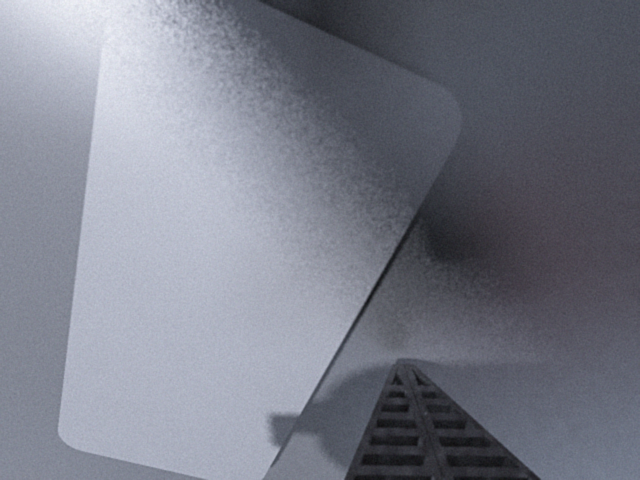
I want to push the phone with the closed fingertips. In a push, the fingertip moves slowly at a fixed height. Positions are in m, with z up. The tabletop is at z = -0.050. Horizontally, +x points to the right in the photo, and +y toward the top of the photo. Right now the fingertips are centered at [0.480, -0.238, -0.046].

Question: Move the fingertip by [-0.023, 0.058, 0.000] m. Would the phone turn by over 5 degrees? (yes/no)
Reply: yes

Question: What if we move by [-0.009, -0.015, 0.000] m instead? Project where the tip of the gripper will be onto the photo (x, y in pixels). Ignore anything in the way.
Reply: [369, 405]

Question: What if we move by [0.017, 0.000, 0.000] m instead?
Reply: [461, 369]
